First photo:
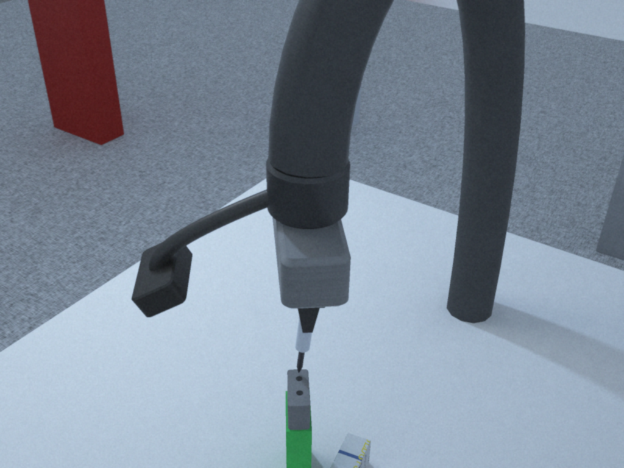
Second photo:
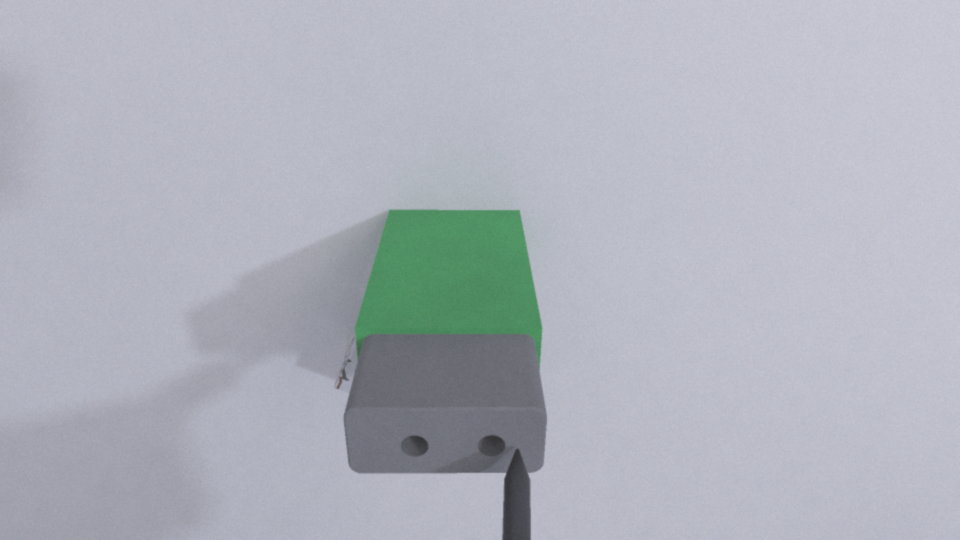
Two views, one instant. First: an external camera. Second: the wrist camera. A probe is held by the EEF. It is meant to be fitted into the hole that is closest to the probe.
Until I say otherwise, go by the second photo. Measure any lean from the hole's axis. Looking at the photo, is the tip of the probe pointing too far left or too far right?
It's pointing too far right.
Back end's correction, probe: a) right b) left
a
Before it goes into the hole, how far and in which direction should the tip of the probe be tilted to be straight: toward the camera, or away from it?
5° away from the camera
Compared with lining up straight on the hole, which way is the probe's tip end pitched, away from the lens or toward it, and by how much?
Toward the lens, 5°
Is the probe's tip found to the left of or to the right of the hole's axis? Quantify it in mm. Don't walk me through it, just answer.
Right, 6.0 mm
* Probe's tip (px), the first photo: (298, 372)
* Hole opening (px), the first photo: (299, 378)
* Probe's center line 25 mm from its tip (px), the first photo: (301, 354)
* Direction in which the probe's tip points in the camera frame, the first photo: [-0.11, 0.79, 0.61]
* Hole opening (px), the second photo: (491, 445)
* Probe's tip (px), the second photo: (517, 449)
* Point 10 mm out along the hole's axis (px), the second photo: (493, 477)
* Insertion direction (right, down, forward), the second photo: [-0.02, -0.46, 0.89]
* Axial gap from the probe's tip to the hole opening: 1.6 mm
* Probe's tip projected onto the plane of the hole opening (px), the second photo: (516, 445)
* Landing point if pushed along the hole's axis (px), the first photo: (298, 374)
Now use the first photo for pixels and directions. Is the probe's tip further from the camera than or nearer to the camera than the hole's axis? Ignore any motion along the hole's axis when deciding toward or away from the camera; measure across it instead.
Further
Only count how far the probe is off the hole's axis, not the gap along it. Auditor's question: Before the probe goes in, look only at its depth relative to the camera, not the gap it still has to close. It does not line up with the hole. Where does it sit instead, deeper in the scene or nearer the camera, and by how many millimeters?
Deeper in the scene, 6.0 mm
